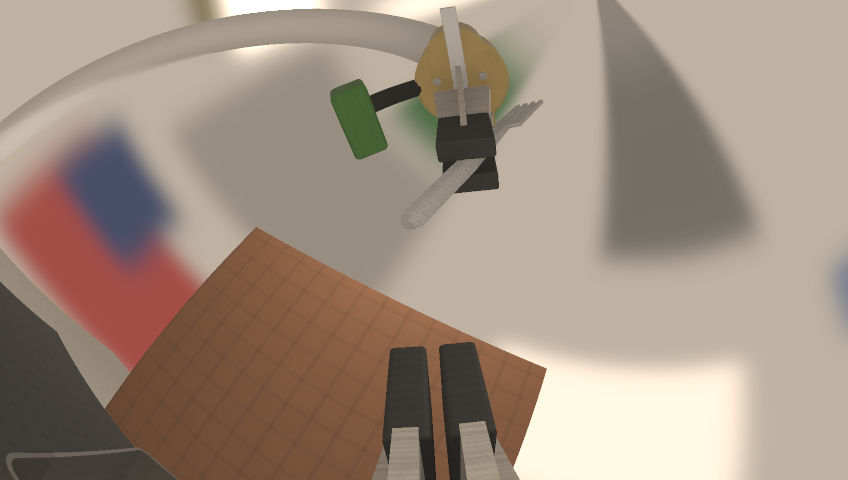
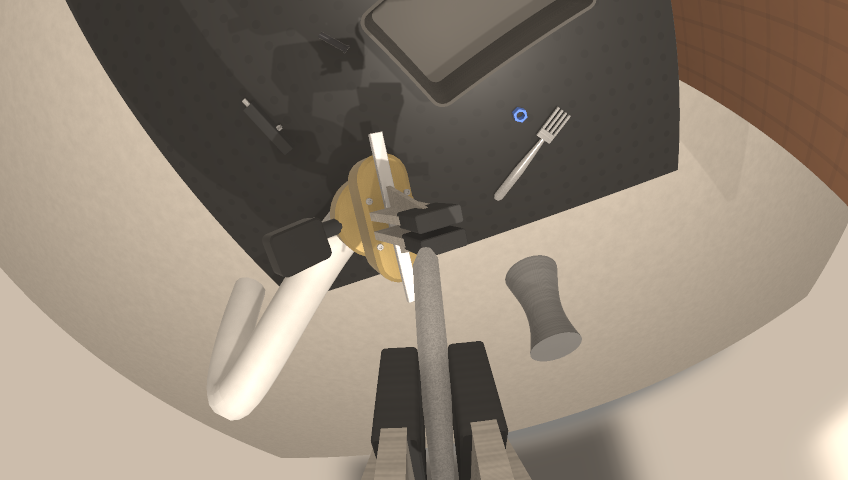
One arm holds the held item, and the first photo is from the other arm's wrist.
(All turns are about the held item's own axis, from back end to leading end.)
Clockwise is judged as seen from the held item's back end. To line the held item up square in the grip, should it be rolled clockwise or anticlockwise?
anticlockwise
